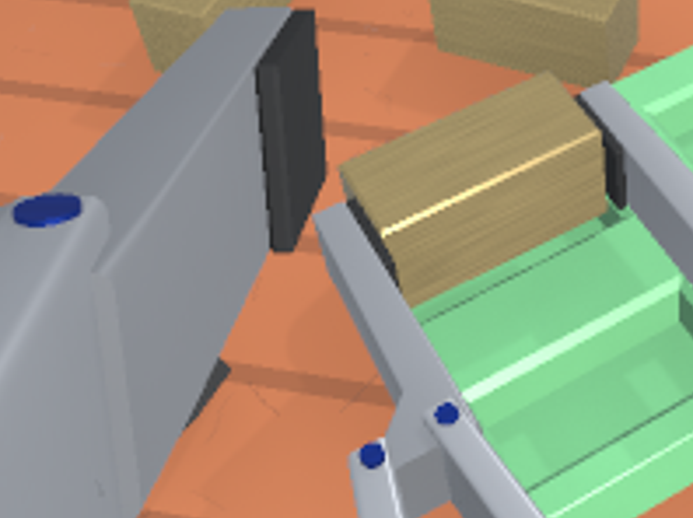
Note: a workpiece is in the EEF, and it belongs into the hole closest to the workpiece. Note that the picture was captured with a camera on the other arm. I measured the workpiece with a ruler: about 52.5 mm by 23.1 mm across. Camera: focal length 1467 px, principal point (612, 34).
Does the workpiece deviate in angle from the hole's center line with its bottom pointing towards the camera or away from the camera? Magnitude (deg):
0°
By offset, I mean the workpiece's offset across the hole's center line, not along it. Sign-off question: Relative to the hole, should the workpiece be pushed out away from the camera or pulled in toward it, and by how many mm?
Out away from the camera, 4.8 mm
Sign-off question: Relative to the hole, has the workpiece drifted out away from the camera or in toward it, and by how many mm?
In toward the camera, 4.8 mm
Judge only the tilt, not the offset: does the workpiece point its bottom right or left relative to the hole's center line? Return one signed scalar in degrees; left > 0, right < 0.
0
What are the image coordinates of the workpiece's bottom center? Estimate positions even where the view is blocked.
(483, 229)
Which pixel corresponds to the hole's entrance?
(498, 229)
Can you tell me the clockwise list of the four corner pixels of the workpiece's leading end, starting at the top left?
(362, 246), (556, 154), (602, 213), (402, 312)
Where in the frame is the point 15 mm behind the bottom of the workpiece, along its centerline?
(476, 187)
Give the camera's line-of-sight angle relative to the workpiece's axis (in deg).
39°
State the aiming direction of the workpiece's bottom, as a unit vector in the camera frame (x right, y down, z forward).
[0.04, 0.72, 0.69]
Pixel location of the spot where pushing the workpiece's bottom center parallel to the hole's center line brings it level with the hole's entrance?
(486, 248)
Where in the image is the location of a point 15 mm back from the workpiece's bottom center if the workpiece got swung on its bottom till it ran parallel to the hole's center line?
(476, 187)
